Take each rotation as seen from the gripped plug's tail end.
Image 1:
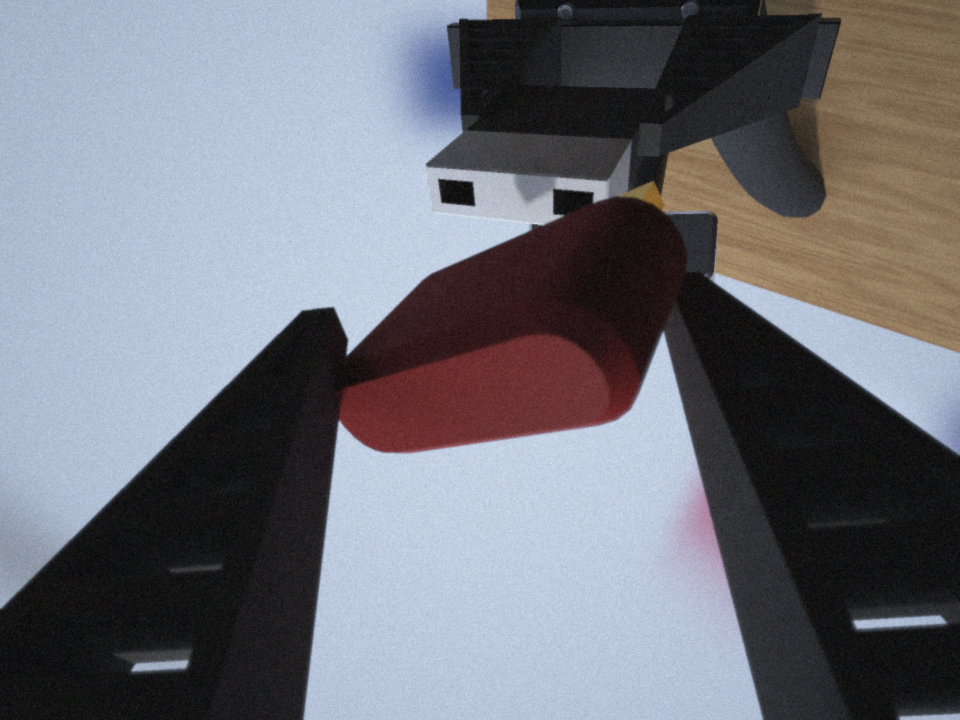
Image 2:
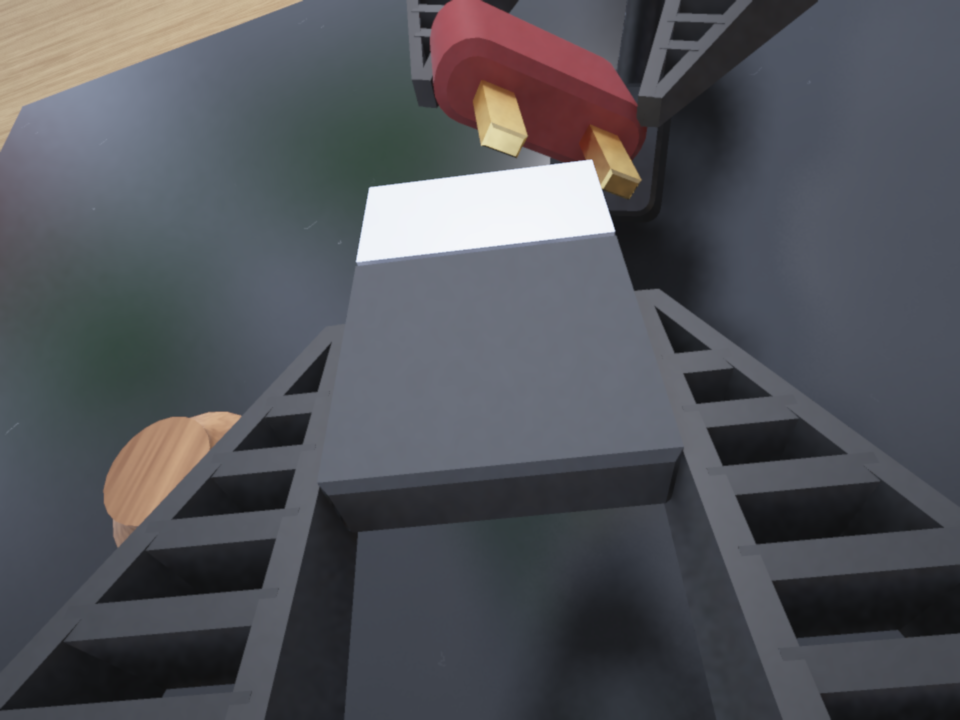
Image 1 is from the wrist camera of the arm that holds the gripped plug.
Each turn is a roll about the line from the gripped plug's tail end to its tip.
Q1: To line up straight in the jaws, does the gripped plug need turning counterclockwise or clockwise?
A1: clockwise

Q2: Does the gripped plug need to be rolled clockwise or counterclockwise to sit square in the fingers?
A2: clockwise
